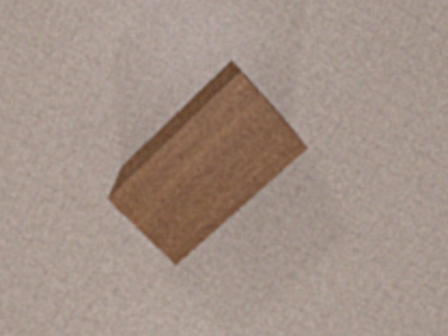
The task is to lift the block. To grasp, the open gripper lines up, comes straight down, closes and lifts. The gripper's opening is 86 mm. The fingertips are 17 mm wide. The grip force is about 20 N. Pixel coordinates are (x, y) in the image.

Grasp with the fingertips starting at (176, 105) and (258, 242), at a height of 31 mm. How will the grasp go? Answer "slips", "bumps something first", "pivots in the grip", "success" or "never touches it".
success
